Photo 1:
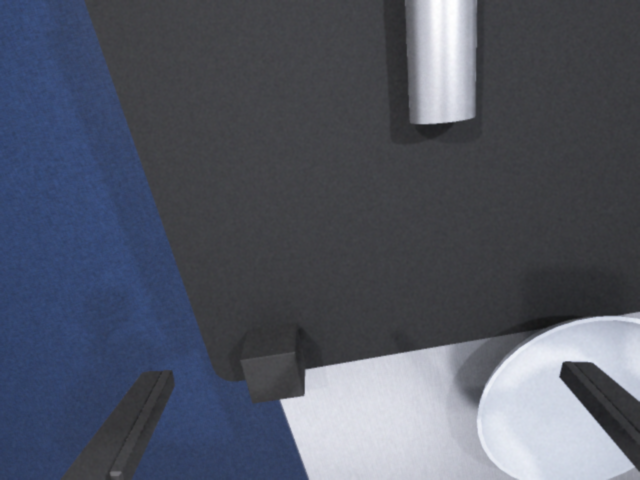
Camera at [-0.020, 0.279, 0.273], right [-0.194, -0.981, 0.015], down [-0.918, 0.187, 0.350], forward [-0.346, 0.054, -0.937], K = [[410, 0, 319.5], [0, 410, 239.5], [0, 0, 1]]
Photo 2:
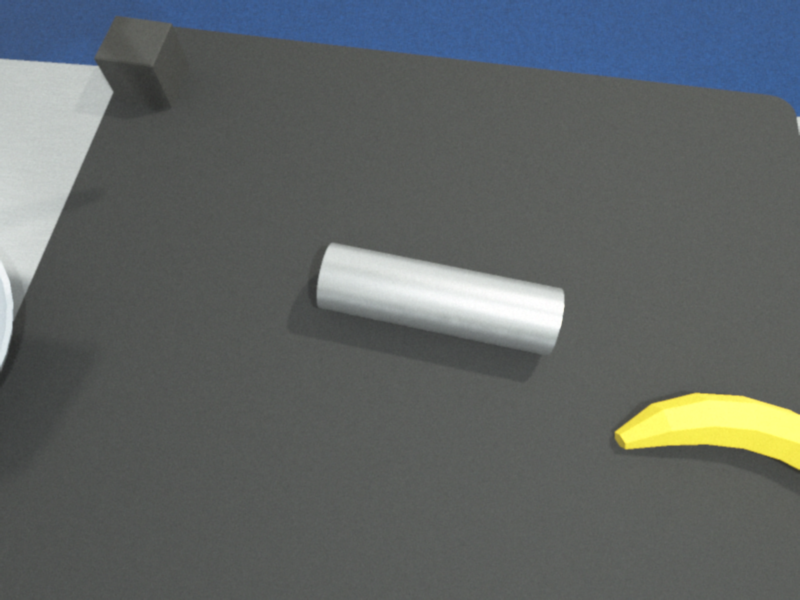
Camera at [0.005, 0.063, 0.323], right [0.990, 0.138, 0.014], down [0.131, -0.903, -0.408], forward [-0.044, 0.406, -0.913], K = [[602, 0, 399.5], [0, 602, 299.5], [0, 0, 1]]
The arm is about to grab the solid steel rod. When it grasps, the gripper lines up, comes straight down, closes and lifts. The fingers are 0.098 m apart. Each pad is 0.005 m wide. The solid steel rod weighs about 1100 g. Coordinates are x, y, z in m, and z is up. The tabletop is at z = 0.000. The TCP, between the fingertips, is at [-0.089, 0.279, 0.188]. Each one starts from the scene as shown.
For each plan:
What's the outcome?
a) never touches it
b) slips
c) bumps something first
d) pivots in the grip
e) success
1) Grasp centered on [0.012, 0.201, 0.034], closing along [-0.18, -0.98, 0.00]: b
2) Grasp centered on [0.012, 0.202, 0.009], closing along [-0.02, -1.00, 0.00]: e
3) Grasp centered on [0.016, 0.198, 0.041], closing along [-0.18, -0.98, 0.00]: a
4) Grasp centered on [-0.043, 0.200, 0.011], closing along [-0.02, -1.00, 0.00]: d
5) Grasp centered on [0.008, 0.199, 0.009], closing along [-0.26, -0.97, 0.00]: e
